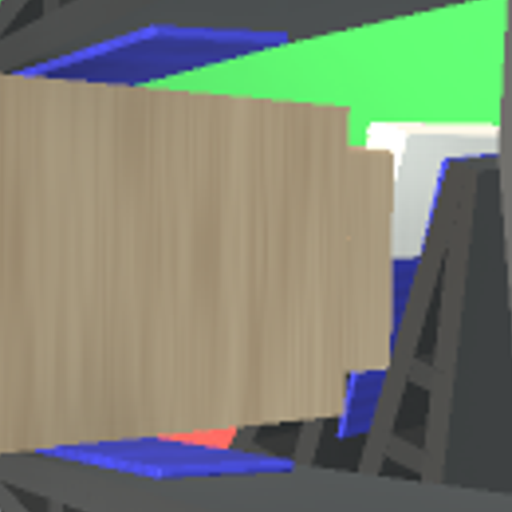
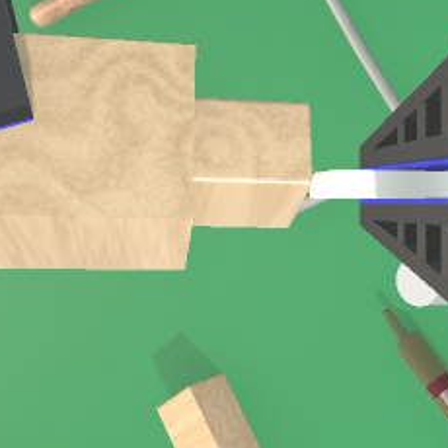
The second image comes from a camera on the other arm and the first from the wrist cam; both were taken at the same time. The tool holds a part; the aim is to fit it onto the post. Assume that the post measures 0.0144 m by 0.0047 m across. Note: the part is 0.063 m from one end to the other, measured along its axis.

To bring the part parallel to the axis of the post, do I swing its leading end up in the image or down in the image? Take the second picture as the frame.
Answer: up
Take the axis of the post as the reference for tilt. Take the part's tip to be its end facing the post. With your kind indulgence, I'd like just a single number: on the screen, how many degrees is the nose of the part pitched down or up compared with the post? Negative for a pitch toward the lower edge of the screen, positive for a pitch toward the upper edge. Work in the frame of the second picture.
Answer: -2°
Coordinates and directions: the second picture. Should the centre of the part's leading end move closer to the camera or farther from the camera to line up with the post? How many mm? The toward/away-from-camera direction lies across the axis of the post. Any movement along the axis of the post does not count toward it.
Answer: farther, 6.7 mm
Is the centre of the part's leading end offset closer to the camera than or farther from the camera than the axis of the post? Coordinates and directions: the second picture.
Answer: closer
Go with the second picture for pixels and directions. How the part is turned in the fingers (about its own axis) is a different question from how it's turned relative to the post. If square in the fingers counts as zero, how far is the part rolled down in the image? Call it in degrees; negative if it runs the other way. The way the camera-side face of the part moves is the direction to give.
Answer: 2
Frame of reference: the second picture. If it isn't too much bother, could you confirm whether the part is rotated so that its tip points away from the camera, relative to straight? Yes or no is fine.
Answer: No
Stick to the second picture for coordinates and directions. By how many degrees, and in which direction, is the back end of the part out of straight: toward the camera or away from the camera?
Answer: 2°, away from the camera
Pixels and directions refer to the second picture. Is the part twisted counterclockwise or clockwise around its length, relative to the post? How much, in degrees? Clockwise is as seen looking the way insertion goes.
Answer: counterclockwise, 18°
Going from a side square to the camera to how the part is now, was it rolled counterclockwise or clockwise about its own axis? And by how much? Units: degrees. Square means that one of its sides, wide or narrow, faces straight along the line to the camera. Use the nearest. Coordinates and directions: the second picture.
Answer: counterclockwise, 21°
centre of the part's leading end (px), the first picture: [339, 258]
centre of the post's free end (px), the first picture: [366, 190]
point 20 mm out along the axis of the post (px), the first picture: [244, 192]
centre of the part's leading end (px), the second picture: [298, 169]
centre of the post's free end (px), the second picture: [317, 185]
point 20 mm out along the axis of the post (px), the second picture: [201, 184]
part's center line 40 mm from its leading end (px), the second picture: [43, 160]
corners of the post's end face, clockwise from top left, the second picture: [308, 173], [327, 171], [327, 197], [308, 197]
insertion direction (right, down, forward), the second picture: [0.97, 0.00, 0.26]
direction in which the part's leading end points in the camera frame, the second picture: [0.98, 0.03, 0.21]
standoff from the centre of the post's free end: 4.8 mm
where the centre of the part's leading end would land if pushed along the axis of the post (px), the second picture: [327, 169]
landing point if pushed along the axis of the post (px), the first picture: [367, 256]
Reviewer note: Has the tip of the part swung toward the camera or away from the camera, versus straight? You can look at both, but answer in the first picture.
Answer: The tip has swung 2° away from the camera.
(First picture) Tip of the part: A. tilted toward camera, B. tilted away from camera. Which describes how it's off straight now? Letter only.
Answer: B
